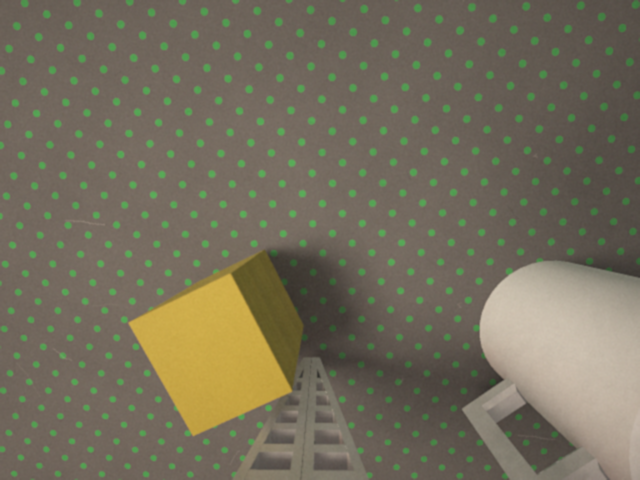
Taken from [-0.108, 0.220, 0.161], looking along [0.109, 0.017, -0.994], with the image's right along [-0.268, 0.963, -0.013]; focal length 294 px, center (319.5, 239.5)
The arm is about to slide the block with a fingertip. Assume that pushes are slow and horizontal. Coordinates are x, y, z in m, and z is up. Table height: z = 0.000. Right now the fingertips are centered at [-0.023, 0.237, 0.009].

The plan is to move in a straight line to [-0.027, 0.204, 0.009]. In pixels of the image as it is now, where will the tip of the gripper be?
[254, 344]

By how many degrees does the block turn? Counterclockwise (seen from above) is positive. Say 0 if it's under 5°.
-26
